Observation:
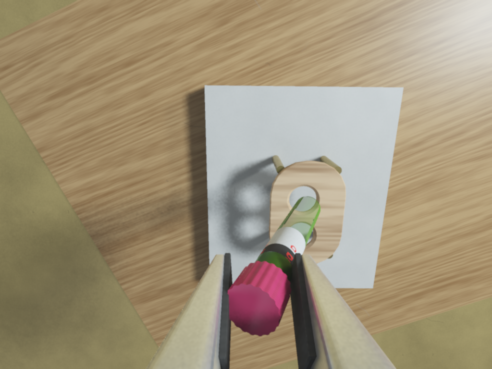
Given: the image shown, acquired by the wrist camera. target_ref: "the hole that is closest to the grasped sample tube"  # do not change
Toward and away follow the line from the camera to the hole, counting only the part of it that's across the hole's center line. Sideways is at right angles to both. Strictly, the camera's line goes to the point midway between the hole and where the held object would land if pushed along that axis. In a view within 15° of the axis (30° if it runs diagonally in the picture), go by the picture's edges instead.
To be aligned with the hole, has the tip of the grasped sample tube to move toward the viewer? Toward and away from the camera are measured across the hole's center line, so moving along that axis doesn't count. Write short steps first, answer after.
Tip at (308, 207), hole at (303, 200)
Gap along the axis ≈ 25.4 mm
Pushed straight in, it lands at (299, 191)
Its miss has a component of 9.9 px toward the viewer
Scale that way ≈ 1.66 px/mm
Offset = 9.9 / 1.66 = 6.0 mm
Answer: no

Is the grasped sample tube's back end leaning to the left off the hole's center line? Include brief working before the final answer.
Tip at (308, 207)
50 mm back along its center line: (280, 258)
If it were straight, that would be at (339, 263)
The difference has a component of 49.3 px to the left
At about 3.05 px/mm, that's 49.3 / 3.05 = 16.2 mm
Its back end leans asin(16.2 / 50) = 19° that way, so its tip points to the right
Answer: yes

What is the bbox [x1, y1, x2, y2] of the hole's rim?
[289, 187, 317, 213]

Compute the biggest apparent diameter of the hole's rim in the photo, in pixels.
28 px

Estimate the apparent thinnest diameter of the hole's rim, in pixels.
26 px

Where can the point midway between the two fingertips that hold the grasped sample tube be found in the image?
(261, 268)

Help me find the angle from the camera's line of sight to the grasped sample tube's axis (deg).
23°

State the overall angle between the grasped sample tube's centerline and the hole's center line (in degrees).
22°
